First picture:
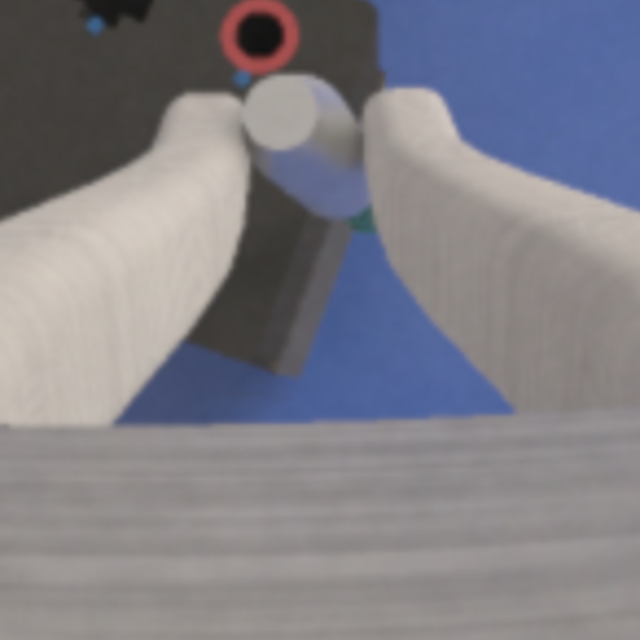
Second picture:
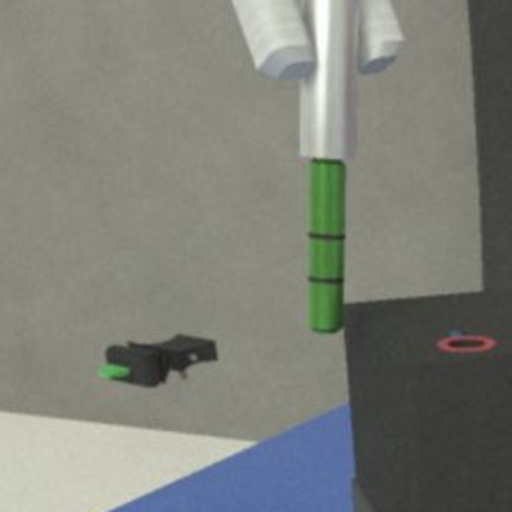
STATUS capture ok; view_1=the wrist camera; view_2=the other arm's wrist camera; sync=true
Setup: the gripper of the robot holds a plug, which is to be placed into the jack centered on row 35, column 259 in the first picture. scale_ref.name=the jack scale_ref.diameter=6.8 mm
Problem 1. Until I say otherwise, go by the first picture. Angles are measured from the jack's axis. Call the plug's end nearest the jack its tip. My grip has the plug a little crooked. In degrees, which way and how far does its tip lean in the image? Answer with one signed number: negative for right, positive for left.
-6.6°
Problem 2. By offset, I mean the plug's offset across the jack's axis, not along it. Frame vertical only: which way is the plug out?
Toward the bottom
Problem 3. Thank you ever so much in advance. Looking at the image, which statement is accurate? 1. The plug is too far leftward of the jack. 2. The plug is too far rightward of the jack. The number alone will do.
2
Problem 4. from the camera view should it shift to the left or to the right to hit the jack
to the left
